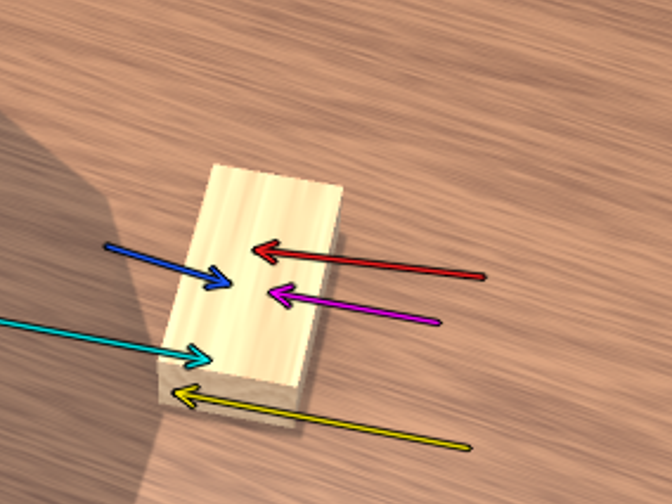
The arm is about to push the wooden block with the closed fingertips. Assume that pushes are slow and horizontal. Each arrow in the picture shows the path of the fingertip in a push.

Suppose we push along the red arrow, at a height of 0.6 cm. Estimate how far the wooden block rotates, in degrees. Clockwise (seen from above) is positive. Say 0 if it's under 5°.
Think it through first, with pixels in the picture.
The push goes from [483, 277] to [256, 250].
In the picture, it goes mostly left.
The center of mass is at [252, 292]. Projected to the push's height, it's at [252, 298].
The push's line passes above the center of mass.
Pushing left, above the center of mass, turns it counterclockwise.
Answer: -34
